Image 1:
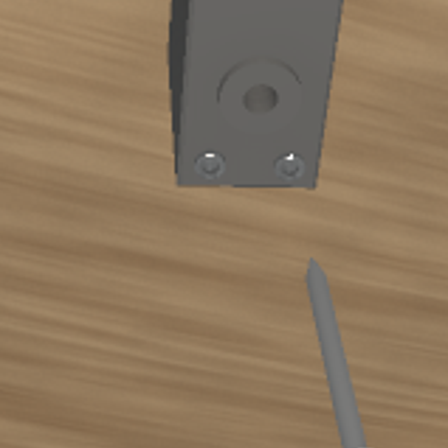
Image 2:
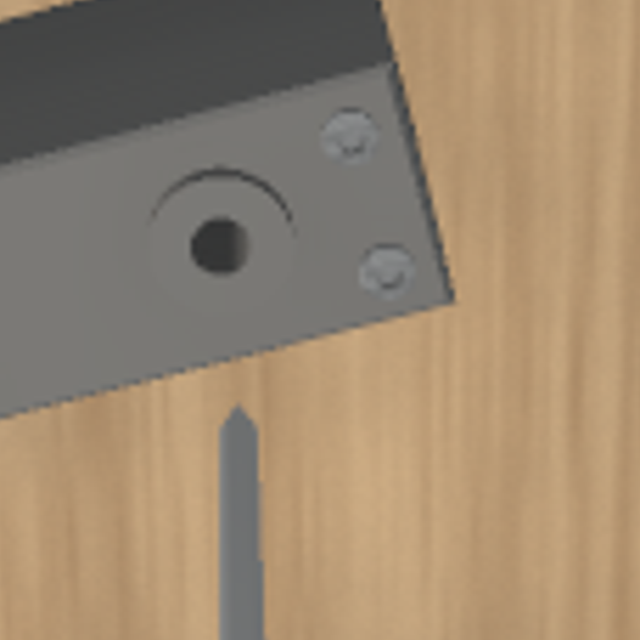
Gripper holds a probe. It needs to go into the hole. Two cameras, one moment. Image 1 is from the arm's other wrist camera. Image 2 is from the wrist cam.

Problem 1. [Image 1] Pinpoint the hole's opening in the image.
(260, 99)
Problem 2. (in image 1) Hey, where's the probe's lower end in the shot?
(311, 258)
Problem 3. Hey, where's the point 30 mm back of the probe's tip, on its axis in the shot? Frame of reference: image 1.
(346, 411)
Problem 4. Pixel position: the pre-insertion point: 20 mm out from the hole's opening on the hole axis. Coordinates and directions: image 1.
(273, 166)
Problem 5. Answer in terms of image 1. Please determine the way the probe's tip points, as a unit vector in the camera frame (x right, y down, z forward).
[-0.19, -0.54, 0.82]
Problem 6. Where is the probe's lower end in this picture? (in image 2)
(238, 406)
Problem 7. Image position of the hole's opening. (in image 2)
(220, 246)
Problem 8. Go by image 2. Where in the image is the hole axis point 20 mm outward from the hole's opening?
(221, 340)
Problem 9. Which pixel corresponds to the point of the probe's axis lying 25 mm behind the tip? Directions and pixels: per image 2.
(241, 584)
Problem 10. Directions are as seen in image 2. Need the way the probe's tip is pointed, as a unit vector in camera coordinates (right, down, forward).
[0.01, -0.26, 0.96]
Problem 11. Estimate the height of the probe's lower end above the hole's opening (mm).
40 mm
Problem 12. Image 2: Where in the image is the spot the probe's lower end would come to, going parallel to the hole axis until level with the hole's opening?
(234, 208)
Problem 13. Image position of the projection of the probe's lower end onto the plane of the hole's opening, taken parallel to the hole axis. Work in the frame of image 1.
(279, 111)
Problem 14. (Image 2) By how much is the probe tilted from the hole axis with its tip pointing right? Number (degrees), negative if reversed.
0
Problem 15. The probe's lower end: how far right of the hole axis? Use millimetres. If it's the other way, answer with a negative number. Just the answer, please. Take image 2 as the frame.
1
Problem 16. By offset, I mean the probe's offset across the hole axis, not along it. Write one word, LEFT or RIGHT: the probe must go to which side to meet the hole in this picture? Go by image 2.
LEFT
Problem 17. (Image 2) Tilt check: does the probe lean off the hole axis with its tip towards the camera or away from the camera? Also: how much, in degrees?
0 deg
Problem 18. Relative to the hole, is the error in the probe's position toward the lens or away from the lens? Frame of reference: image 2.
Toward the lens
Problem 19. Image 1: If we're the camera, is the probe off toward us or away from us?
away from us
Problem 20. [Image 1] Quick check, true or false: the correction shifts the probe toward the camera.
True
